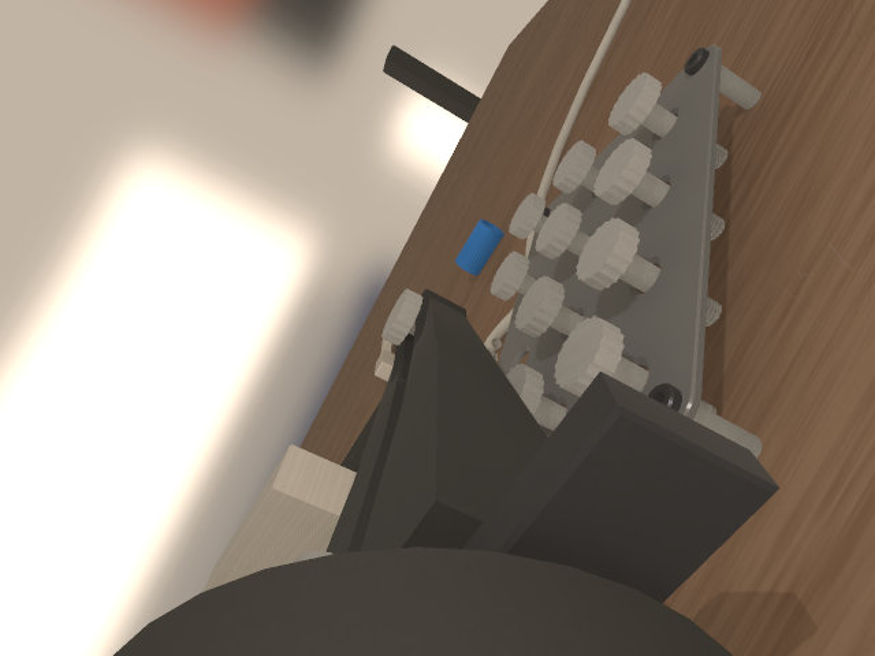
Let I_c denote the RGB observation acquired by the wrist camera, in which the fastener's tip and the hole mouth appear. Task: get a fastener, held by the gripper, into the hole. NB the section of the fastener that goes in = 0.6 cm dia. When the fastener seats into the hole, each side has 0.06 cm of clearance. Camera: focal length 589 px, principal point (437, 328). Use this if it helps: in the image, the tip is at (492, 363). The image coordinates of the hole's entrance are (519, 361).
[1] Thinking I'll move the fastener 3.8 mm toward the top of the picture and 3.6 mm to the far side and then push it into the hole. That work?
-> Yes. It's already straight, so go ahead.
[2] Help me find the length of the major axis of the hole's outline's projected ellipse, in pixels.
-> 26 px
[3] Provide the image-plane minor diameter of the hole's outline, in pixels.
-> 9 px
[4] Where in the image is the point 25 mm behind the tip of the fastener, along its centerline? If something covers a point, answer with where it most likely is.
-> (410, 321)
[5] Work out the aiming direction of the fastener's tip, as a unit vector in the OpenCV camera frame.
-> [0.87, 0.45, 0.21]
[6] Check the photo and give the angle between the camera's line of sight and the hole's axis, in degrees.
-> 69°
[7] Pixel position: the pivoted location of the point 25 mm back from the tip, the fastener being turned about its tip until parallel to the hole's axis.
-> (410, 321)
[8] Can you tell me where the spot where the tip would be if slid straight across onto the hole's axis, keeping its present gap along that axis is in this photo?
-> (495, 348)
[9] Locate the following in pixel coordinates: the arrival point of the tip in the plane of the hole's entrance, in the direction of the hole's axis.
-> (517, 375)
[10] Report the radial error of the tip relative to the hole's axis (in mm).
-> 5.2 mm
